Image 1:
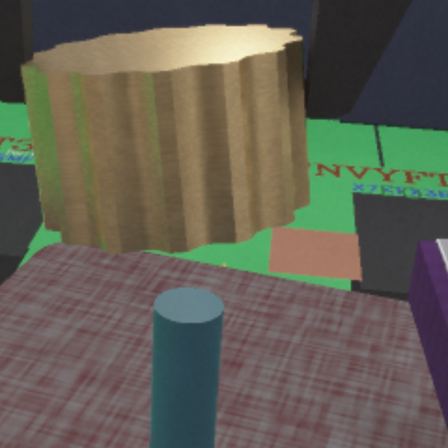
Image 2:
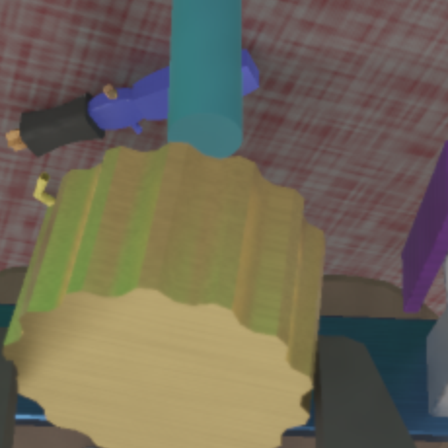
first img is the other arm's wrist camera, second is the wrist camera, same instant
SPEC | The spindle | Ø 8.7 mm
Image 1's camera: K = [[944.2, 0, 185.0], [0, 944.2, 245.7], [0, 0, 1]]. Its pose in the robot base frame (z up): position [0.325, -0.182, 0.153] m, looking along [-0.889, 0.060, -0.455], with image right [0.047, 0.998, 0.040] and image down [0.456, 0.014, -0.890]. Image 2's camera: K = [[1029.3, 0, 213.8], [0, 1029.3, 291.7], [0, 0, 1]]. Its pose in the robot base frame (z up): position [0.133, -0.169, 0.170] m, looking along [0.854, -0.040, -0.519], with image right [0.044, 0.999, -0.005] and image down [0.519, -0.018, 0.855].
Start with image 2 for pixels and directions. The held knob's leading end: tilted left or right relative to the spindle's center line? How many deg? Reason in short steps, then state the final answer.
Leading end at (185, 245)
10 mm back along its center line: (170, 318)
If it were straight, that would be at (183, 325)
The difference has a component of 12.8 px left
At about 9.72 px/mm, that's 12.8 / 9.72 = 1.3 mm
Its rear end leans asin(1.3 / 10) = 7° that way, so its leading end points right
So: Right, 7°
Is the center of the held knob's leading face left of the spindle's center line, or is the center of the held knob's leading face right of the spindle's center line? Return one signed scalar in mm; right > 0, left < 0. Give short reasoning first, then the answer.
Leading end at (185, 245), spindle at (204, 138)
Gap along the axis ≈ 13.9 mm
Pushed straight on, it lands at (187, 145)
Its miss has a component of 17.0 px left
Scale that way ≈ 8.7 px/mm
Offset = 17.0 / 8.7 = 2.0 mm
So: -2.0
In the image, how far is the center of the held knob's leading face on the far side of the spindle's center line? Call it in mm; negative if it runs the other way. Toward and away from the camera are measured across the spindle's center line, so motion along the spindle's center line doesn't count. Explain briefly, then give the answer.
Image 2: leading end at (185, 245), spindle at (204, 138)
Image 1: leading end at (176, 206), spindle at (188, 304)
Let g be the gap along the axis, d the offset away from image 2's camera, and s the offset to the right in image 2
s ≈ -1.9 mm
In image 2 it looks 11.5 mm out along the axis: 0.77 g + 0.64 d + 0.01 s = 11.5
In image 1 it looks 11.3 mm out along the axis: 0.86 g - 0.51 d = 11.3
Solving: g = 13.9 mm, d = 1.3 mm
So: 1.3
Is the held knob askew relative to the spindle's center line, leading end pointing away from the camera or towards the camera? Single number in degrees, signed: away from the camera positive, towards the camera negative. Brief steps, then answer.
If it were straight, the held knob would be seen about 56° from end-on
It's seen about 50° from end-on
Its rear end leans 56 - 50 = 6° towards the camera, so its leading end points away from the camera
So: 6
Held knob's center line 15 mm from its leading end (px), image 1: (164, 76)
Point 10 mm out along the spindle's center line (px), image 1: (192, 231)
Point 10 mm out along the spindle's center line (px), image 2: (203, 209)
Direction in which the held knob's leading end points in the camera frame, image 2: [0.13, -0.78, 0.61]
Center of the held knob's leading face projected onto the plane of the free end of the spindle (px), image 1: (172, 309)
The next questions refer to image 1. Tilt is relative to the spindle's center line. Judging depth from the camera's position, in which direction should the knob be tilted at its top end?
Toward the camera's position
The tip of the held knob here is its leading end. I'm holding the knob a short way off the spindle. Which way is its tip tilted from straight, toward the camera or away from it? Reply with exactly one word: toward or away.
toward
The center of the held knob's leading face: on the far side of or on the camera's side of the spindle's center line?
Camera's side
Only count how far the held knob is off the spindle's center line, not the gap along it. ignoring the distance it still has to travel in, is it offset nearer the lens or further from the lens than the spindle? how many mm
nearer the lens, 1.3 mm
